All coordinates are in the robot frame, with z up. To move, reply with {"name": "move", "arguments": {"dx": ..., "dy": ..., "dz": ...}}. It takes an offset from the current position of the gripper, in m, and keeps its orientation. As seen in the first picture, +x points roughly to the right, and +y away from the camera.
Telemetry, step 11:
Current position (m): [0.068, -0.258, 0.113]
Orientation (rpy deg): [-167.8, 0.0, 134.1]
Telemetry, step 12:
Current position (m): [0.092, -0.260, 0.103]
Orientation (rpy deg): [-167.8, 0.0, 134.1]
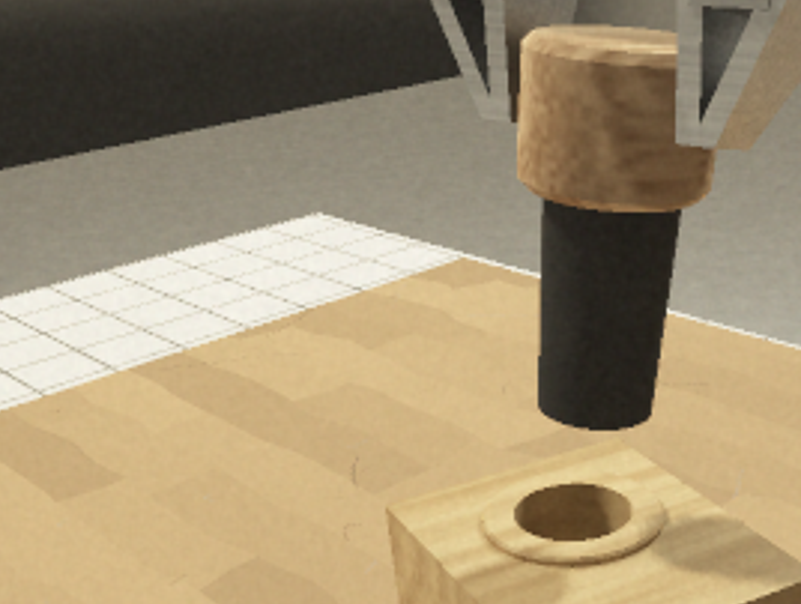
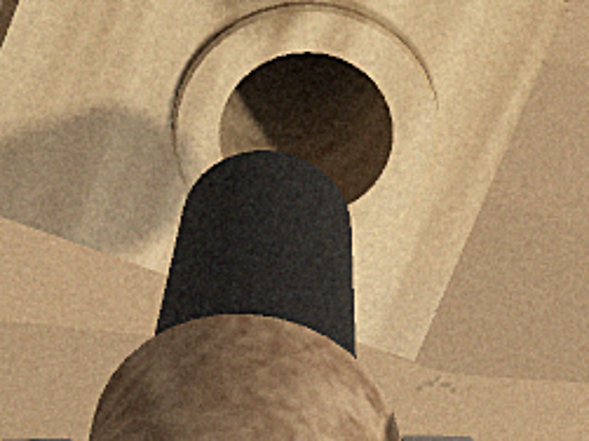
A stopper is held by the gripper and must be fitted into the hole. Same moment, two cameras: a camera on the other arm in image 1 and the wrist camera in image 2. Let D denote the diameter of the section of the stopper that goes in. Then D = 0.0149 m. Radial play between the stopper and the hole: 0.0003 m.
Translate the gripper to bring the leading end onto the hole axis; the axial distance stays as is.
{"name": "move", "arguments": {"dx": -0.003, "dy": 0.003, "dz": 0.000}}

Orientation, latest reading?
[-167.8, 0.0, 134.1]

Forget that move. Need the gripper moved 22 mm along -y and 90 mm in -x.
{"name": "move", "arguments": {"dx": -0.090, "dy": -0.022, "dz": 0.000}}
